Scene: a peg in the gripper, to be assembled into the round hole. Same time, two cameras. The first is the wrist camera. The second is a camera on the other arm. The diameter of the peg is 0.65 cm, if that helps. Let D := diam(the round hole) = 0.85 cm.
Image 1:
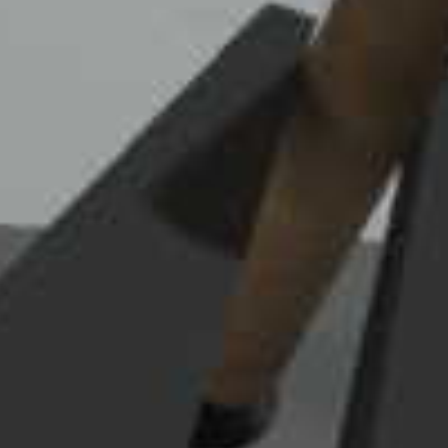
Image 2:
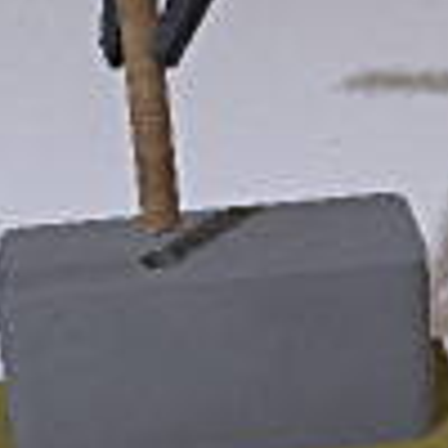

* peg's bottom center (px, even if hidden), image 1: x=228, y=360
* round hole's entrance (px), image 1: x=212, y=391
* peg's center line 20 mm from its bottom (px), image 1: x=302, y=215
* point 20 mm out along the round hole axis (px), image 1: x=279, y=252
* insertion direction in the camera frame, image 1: [-0.31, 0.47, 0.82]
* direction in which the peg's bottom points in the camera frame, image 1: [-0.32, 0.46, 0.83]
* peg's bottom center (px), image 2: x=162, y=228
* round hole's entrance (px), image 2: x=164, y=258
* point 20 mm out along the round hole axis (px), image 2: x=153, y=146
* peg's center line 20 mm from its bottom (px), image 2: x=150, y=113
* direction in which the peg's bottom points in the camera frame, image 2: [0.08, 0.90, 0.43]
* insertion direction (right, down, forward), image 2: [0.08, 0.90, 0.44]
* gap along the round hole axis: 5.5 mm
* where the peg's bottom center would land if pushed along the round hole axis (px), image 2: x=165, y=258
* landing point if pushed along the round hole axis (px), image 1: x=211, y=395
